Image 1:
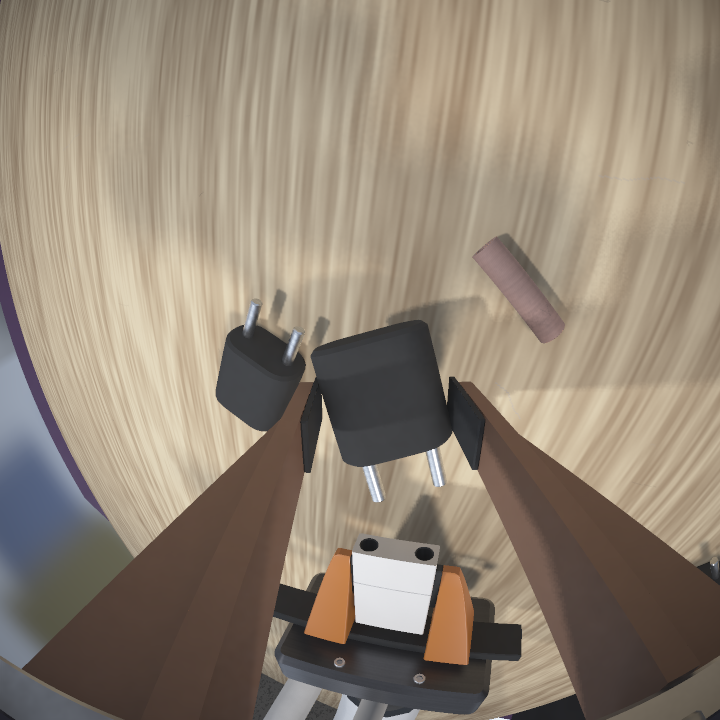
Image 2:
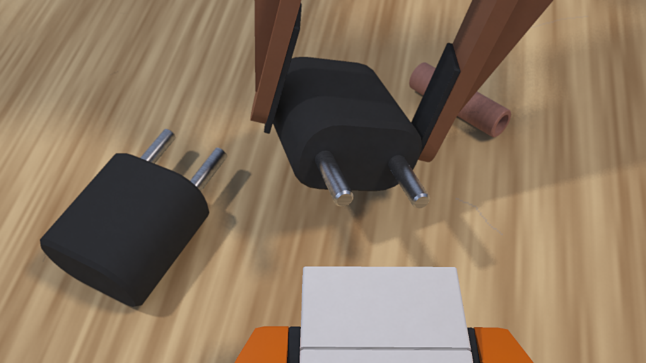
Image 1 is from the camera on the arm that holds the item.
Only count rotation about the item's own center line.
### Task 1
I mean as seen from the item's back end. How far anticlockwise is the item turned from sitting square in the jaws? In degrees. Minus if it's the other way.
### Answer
-1
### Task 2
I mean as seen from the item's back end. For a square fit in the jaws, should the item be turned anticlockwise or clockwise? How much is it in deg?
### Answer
Anticlockwise, 1 degree
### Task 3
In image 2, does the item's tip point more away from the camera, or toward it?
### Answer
Toward
